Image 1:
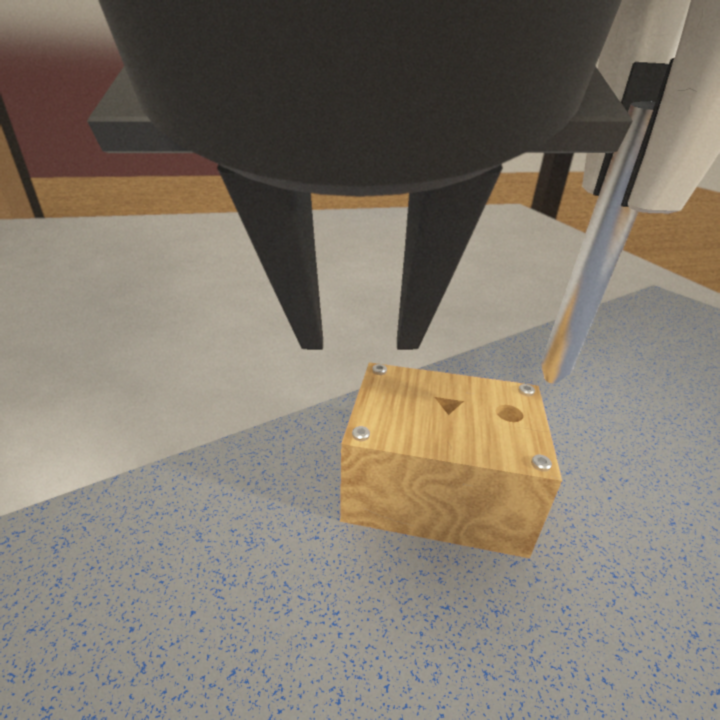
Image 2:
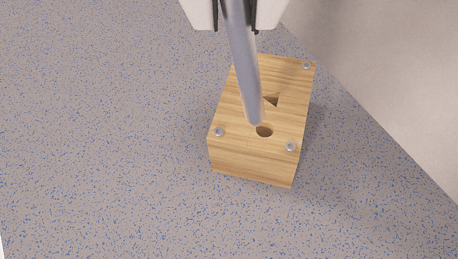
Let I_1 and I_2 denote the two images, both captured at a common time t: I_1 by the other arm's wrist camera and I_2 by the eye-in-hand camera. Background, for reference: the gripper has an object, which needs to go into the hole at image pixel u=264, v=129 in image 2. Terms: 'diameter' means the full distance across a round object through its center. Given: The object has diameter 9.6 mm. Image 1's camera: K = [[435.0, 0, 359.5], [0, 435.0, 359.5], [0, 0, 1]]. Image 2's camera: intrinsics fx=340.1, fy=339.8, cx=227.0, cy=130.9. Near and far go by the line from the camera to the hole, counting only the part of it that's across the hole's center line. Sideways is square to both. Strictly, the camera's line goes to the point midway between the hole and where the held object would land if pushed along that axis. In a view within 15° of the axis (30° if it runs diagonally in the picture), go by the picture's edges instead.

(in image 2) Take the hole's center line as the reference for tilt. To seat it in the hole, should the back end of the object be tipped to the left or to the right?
right
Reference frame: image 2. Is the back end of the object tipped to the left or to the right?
left
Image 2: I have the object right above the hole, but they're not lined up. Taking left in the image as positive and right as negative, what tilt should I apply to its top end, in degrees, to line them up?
-8°
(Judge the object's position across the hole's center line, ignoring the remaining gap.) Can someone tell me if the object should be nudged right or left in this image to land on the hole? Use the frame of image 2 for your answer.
It should be nudged right.
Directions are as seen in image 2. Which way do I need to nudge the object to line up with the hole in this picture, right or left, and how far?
Right, 4.5 mm
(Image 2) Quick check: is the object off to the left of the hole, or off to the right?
It's off to the left.
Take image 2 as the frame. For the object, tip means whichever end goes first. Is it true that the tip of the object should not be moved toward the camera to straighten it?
Yes
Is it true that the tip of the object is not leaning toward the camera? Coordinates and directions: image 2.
No
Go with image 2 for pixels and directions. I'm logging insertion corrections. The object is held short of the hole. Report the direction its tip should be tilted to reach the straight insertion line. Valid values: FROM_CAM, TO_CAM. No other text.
FROM_CAM
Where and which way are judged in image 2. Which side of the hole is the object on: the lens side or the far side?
the lens side
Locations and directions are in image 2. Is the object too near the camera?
Yes
